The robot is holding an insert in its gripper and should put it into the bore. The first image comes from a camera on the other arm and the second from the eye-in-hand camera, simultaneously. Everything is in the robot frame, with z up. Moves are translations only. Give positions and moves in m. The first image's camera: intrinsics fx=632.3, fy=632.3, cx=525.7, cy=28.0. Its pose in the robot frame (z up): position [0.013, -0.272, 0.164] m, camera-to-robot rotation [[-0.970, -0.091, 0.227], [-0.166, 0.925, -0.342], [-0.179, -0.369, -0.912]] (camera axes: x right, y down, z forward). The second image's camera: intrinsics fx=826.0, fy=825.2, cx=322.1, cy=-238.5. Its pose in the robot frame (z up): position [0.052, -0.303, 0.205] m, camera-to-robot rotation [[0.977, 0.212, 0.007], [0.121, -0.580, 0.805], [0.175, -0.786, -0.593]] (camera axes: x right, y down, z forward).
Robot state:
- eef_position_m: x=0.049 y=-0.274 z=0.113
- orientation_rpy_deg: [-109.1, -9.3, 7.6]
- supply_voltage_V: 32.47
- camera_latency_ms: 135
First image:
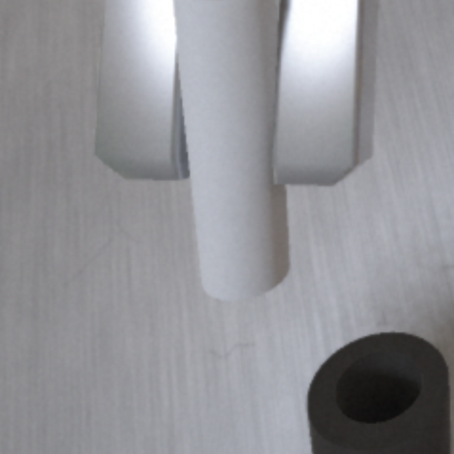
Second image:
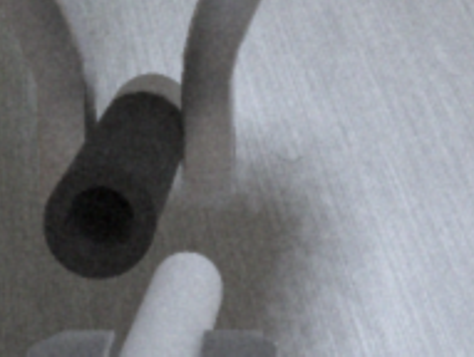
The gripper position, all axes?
x=0.049 y=-0.274 z=0.113
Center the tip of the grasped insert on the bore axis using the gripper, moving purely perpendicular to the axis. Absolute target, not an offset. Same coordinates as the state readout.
x=0.037 y=-0.275 z=0.112
